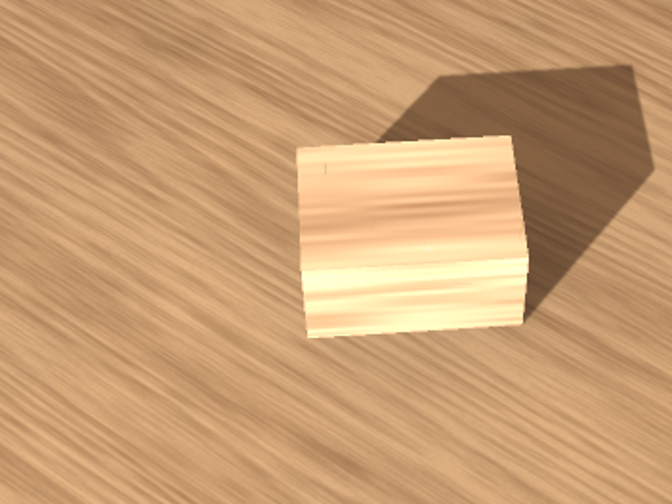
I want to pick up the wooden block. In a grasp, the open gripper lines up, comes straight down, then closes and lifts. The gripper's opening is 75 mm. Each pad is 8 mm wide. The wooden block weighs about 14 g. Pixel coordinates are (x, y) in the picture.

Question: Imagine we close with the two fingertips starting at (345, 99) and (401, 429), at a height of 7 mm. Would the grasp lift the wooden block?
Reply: Yes
